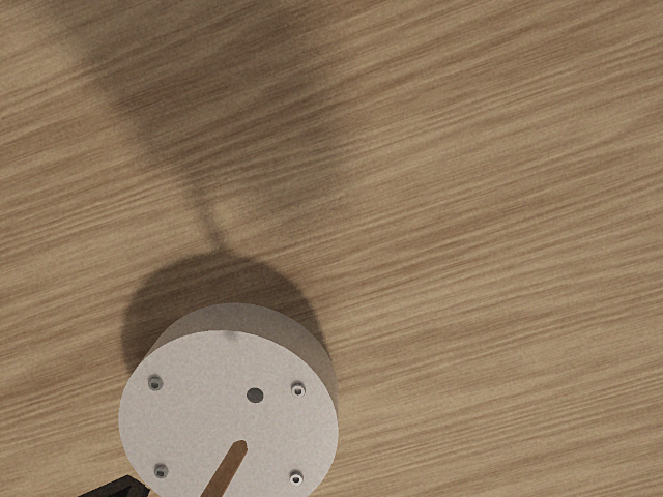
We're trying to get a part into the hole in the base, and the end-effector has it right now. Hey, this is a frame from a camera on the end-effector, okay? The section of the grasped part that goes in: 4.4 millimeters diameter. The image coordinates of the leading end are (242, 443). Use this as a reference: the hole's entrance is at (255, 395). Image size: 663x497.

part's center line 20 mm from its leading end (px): (215, 489)
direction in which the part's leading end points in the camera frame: [0.16, -0.19, 0.97]
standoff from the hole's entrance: 23.6 mm
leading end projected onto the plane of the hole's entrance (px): (255, 395)
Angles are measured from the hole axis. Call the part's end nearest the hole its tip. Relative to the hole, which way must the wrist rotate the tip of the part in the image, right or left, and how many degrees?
Left, 9.1 degrees
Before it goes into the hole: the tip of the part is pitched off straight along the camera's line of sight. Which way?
Away from the lens
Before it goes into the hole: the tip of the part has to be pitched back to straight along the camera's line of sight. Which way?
Toward the lens
